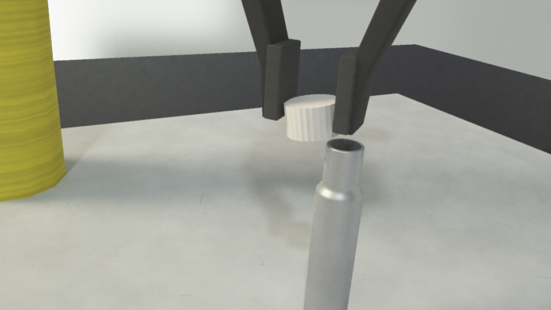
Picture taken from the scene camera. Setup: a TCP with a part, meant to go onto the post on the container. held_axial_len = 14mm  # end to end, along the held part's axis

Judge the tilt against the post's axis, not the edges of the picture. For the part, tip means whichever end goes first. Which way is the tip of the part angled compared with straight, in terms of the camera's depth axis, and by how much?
Toward the camera, 2°
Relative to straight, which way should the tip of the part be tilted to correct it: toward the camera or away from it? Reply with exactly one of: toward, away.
away
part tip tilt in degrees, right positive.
9
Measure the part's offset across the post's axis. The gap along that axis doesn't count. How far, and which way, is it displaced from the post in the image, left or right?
13 mm left
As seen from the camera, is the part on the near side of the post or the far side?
far
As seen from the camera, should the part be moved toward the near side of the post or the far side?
near
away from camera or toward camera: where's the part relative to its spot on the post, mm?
away from camera, 5 mm
